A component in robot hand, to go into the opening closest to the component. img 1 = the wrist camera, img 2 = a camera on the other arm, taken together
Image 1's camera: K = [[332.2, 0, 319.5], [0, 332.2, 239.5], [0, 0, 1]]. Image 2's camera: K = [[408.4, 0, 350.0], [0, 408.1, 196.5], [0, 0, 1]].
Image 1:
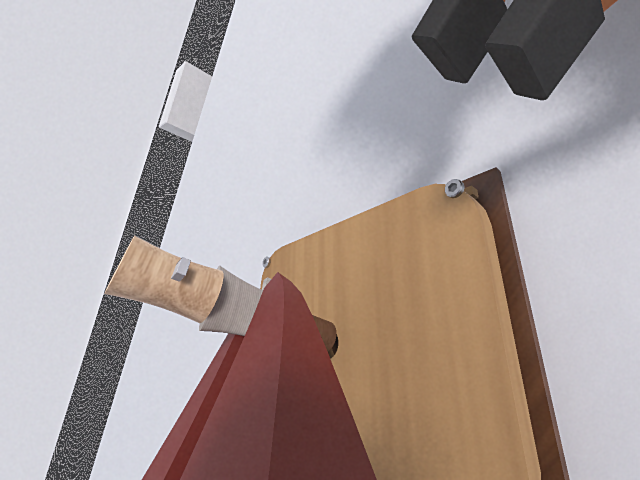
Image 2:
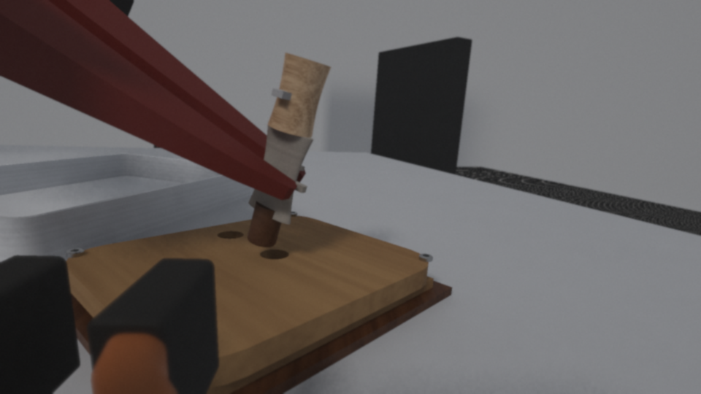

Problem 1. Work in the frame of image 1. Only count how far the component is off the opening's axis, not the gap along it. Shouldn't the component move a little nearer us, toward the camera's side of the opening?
No
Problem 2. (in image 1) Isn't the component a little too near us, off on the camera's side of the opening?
Yes
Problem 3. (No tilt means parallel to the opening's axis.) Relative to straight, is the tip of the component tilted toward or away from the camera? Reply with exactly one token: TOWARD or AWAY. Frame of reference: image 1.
TOWARD
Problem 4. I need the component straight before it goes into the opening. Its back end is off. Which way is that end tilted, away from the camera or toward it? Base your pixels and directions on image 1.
Away from the camera.
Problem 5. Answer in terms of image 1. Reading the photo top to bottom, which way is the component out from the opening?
Toward the top
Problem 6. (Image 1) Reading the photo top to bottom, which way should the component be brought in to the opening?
Toward the bottom
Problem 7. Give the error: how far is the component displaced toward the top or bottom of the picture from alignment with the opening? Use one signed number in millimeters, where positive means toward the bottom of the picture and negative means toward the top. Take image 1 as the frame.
-2 mm
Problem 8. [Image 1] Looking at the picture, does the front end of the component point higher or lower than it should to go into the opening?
lower
